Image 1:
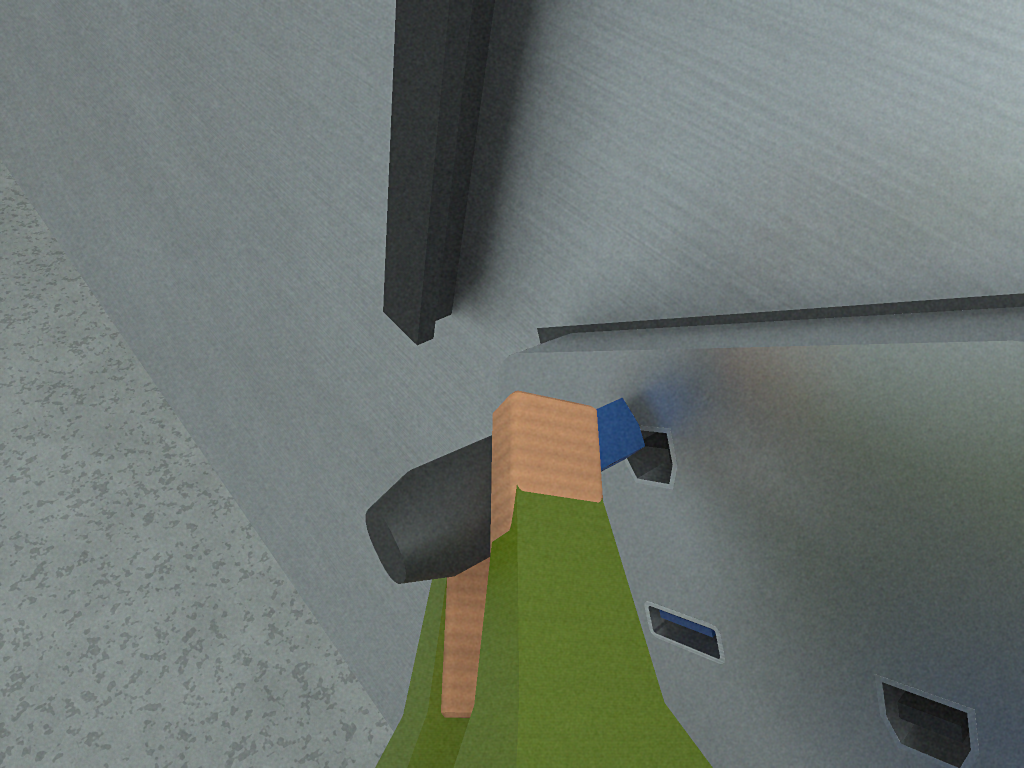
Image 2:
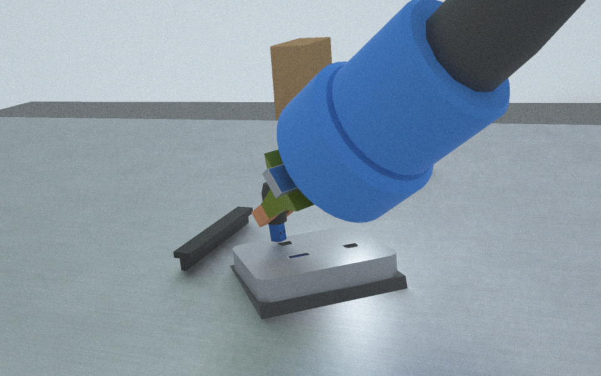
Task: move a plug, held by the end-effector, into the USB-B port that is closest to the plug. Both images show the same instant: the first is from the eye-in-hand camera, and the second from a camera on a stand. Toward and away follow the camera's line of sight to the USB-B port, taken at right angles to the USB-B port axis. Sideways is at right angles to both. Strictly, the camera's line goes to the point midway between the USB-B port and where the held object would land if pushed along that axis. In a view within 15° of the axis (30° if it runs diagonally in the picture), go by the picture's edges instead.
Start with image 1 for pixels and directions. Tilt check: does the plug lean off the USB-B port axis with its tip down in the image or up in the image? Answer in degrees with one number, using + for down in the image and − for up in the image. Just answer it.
1
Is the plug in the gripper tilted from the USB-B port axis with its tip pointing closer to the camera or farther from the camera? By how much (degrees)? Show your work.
If it were straight, the plug would be seen about 48° from end-on
It's seen about 51° from end-on
Its tail end leans 51 - 48 = 3° farther from the camera, so its tip points closer to the camera
So: 3° closer
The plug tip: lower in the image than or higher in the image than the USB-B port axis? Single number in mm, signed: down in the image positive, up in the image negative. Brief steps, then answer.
Tip at (622, 430), USB-B port at (648, 456)
Gap along the axis ≈ 1.7 mm
Pushed straight in, it lands at (629, 426)
Its miss has a component of 34.8 px up in the image
Scale that way ≈ 7.05 px/mm
Offset = 34.8 / 7.05 = 4.9 mm
So: -4.9
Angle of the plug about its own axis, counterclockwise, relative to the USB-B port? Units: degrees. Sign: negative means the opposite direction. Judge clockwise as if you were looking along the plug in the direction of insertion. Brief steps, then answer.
Across its tip, its midline runs from (609, 408) to (635, 452)
Matched to the USB-B port, that would run from (617, 406) to (627, 454)
So it's rolled about 30° counterclockwise
So: 30
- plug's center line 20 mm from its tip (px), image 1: (511, 484)
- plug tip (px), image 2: (279, 240)
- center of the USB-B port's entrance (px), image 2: (285, 243)
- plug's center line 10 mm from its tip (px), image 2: (277, 225)
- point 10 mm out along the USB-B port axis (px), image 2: (283, 228)
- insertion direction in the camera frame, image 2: [0.09, 0.97, 0.21]
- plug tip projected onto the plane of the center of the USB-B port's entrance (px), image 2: (279, 242)
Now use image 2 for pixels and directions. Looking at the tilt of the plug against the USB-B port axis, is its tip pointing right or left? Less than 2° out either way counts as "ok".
right
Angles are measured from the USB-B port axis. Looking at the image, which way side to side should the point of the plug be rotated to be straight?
Left
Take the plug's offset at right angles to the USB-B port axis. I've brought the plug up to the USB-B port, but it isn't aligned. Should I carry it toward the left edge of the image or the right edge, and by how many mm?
The right edge, 3.4 mm
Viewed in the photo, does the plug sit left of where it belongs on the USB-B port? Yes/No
Yes
